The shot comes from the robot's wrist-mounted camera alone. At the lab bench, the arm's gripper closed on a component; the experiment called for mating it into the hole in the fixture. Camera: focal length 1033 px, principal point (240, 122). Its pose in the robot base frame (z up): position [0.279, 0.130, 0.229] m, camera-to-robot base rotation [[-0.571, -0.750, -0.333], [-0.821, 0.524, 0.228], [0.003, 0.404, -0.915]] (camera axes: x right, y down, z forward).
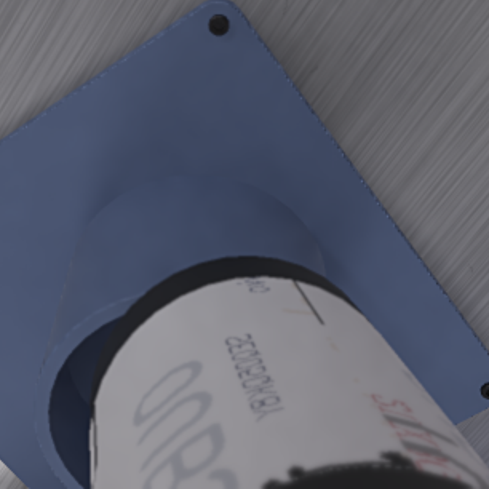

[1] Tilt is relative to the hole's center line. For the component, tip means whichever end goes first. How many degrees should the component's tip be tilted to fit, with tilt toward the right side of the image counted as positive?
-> 8°

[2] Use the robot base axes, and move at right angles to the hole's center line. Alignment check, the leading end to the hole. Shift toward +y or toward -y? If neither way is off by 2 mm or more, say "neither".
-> +y

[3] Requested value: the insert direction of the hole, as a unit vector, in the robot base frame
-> [0.00, 0.00, -1.00]

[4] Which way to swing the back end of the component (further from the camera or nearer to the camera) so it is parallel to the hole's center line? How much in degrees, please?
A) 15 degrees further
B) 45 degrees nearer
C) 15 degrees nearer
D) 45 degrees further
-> A

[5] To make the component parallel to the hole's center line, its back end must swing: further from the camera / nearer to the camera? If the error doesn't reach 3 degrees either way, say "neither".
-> Further

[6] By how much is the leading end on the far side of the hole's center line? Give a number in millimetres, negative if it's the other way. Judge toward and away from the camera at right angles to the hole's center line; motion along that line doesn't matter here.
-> -15.6

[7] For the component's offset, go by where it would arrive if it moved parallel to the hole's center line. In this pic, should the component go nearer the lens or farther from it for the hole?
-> Farther

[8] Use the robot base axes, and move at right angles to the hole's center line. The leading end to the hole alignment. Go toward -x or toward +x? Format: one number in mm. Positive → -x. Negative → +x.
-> 6.5

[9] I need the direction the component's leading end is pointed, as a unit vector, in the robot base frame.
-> [-0.12, 0.27, -0.96]

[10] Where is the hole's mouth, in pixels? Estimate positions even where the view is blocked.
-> (189, 421)

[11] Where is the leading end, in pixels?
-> (239, 396)

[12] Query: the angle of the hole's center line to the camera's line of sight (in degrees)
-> 40 degrees

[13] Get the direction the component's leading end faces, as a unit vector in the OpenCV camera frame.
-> [-0.15, -0.15, 0.98]

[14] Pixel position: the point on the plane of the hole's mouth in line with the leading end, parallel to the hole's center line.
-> (239, 362)
